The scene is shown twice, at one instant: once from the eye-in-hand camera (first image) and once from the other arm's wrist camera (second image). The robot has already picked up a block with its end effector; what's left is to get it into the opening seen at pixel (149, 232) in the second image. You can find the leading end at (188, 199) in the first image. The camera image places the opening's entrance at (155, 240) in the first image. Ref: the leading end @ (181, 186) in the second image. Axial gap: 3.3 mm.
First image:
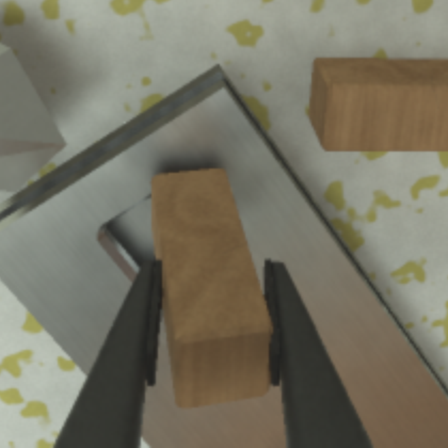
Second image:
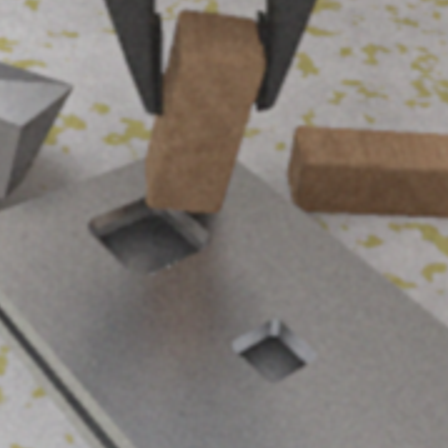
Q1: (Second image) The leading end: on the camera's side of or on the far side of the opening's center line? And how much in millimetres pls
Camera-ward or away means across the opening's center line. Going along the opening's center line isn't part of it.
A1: far side, 14 mm

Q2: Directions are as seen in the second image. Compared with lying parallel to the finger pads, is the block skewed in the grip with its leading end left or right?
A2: left

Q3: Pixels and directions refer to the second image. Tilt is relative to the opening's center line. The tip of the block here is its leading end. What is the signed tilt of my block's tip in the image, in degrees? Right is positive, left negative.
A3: -6°

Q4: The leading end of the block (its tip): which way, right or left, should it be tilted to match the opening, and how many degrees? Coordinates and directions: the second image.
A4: Right, 6°

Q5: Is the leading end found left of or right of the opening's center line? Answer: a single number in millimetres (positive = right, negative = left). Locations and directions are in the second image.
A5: 6

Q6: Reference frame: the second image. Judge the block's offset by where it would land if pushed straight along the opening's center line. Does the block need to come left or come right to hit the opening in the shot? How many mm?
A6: Left, 6 mm

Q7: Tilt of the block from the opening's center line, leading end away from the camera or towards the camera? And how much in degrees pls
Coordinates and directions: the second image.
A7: away, 6°

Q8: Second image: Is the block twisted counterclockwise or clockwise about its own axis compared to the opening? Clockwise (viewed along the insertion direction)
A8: clockwise

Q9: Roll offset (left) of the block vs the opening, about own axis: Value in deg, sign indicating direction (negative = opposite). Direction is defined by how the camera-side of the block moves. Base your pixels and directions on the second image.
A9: 33

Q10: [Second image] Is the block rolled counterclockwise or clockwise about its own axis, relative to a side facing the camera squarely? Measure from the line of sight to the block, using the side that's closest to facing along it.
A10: counterclockwise
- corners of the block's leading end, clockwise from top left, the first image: (154, 175), (221, 168), (220, 222), (155, 230)
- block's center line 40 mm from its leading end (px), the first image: (220, 349)
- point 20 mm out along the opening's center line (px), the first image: (155, 301)
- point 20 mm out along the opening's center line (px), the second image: (156, 161)
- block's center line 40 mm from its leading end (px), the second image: (217, 51)
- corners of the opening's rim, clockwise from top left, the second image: (90, 224), (158, 196), (208, 241), (139, 272)
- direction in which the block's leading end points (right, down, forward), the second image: [-0.25, 0.77, 0.59]
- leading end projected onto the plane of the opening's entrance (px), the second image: (180, 197)
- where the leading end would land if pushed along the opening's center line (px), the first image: (187, 191)
